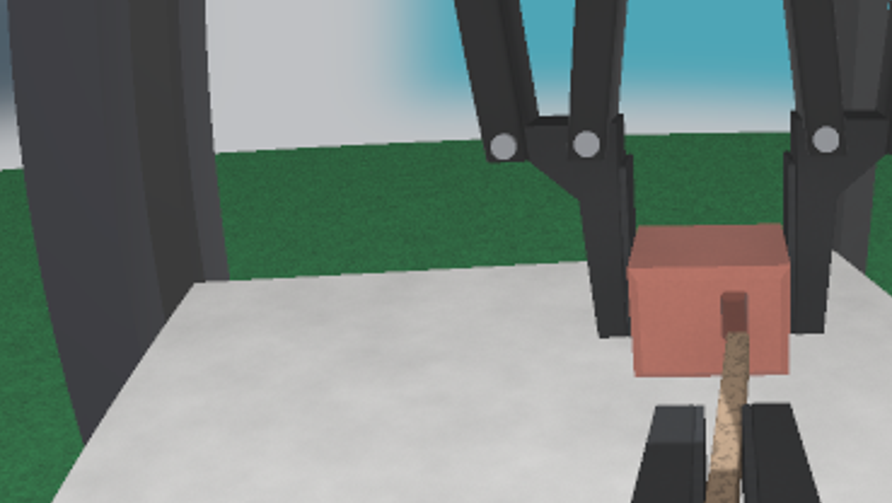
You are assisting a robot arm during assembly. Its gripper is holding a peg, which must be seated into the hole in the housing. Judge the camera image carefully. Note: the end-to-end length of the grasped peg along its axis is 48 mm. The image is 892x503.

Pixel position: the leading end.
[738, 354]

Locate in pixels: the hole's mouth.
[734, 316]

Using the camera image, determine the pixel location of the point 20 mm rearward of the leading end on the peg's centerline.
[732, 413]

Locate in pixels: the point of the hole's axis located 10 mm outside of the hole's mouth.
[736, 340]

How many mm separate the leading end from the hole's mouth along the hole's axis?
4 mm

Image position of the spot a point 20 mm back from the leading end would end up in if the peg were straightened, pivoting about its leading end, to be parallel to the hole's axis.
[741, 412]

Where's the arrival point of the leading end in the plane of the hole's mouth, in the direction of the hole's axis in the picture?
[737, 344]

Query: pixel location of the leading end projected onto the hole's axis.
[735, 325]

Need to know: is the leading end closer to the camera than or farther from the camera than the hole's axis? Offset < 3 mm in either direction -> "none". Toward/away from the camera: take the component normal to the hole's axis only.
Farther

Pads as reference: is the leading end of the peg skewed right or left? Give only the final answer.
Right

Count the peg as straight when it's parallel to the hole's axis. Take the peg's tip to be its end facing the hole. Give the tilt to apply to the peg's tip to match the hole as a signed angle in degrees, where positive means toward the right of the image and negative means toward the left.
-4°
